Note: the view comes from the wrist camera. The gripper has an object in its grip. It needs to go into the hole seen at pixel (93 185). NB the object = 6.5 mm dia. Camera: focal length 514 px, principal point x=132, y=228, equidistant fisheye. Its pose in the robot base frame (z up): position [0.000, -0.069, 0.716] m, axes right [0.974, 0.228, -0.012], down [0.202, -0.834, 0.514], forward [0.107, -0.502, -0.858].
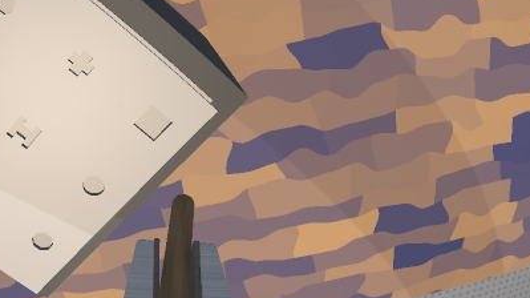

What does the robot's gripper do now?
Swing the object's rear end 7° right, pivoting on its tip. Move the object 28 mm left and 7 mm farther from the camera. Then slide it straight in.
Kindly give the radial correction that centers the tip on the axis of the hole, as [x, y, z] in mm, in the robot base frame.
[-25.7, -13.1, 0.0]
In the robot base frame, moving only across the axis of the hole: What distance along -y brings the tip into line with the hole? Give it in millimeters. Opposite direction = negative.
13
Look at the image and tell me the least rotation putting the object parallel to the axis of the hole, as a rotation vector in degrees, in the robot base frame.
[-1, 7, 0]
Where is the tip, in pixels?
x=183, y=204
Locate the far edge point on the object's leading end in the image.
x=182, y=214
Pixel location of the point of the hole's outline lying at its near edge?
x=93, y=175
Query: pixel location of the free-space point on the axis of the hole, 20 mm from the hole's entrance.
x=88, y=215
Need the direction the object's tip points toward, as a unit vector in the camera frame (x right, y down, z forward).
[0.13, -0.50, 0.85]
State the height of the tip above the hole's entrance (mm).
26 mm
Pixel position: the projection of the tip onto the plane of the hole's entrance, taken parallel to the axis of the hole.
x=177, y=167
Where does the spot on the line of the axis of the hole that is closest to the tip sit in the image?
x=87, y=224
